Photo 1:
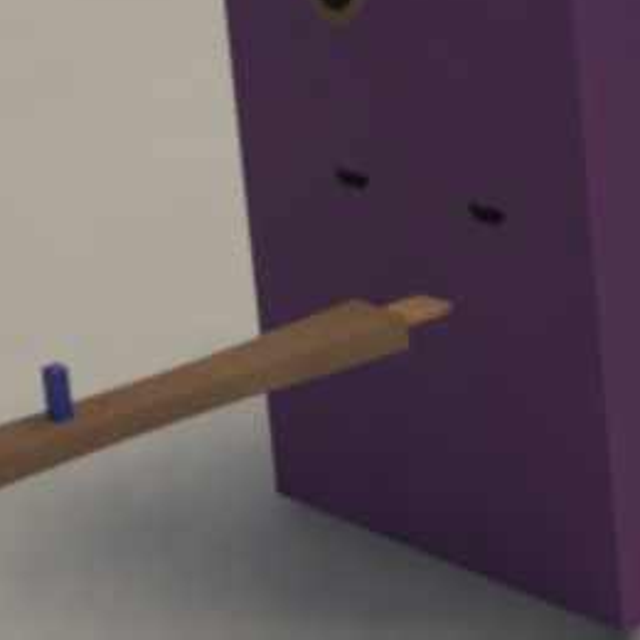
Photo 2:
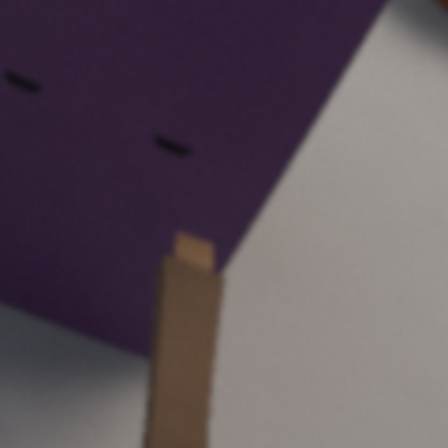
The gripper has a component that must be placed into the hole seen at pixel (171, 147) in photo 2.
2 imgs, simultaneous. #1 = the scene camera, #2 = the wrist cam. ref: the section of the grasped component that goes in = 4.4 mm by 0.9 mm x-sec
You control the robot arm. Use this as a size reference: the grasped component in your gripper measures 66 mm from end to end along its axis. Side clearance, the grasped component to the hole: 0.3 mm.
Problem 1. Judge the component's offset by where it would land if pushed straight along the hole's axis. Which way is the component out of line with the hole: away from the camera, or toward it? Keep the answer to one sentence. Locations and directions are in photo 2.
It is out of line away from the camera.
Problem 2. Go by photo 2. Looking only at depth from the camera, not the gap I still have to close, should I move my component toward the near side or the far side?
Toward the near side.
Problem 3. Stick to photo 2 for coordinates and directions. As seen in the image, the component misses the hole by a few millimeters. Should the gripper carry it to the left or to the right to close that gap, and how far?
To the left, 4 mm
